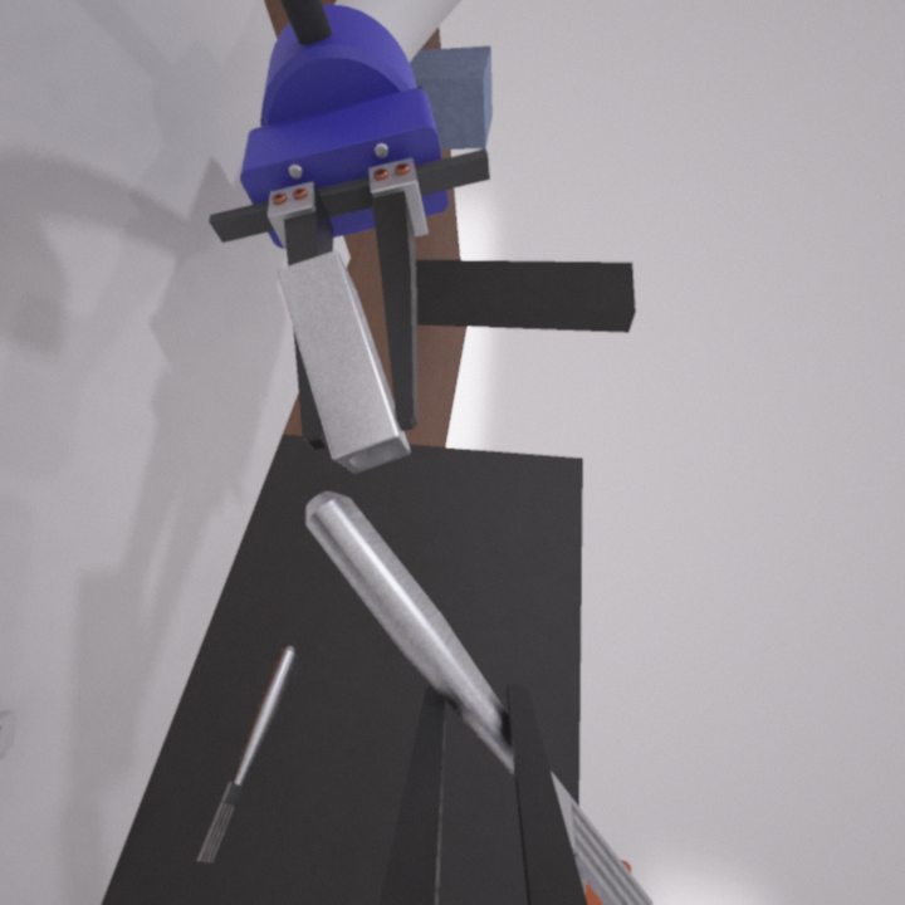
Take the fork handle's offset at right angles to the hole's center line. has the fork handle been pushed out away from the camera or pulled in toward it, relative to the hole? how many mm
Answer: pushed out away from the camera, 3.7 mm
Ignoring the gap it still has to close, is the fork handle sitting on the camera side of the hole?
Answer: No
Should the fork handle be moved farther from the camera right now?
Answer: No
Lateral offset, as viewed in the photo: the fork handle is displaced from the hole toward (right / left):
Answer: Left
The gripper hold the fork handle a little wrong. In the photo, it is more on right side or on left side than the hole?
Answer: Left side
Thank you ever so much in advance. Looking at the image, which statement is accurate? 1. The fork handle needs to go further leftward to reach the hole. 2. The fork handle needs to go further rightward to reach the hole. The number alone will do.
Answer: 2
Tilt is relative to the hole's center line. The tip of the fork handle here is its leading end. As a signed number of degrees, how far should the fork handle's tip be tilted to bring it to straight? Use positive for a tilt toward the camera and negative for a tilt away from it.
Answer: +4.9°
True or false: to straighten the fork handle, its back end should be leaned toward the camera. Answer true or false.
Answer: false
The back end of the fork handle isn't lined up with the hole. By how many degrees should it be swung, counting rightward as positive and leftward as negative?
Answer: -20.3°
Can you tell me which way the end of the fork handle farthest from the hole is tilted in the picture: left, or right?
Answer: Right
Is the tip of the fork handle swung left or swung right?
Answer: It's swung left.
